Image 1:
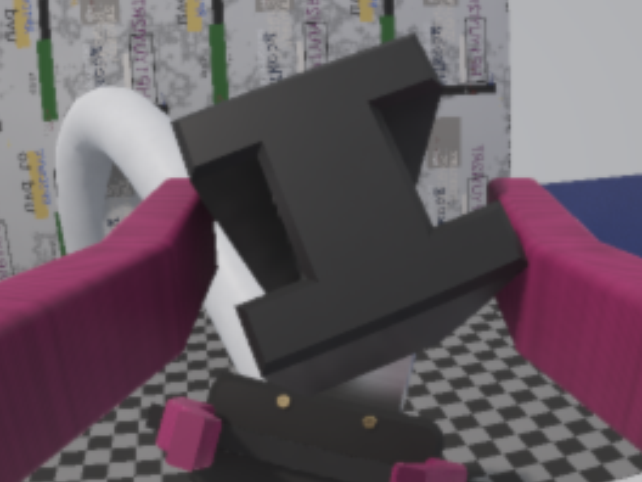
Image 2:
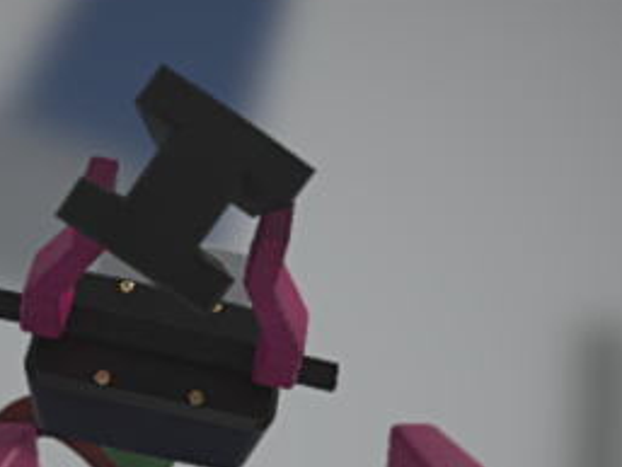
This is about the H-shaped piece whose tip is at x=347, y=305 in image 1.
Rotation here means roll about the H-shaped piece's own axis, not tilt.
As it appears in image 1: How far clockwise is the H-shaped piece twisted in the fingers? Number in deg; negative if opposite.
-22.3
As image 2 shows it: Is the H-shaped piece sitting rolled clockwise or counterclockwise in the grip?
Clockwise
